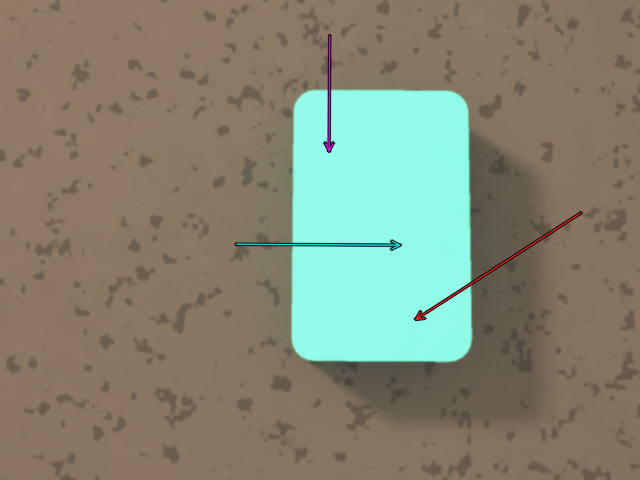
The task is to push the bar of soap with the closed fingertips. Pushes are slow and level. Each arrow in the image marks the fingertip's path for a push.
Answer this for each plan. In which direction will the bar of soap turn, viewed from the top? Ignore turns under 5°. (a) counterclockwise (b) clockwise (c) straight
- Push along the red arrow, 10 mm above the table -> b
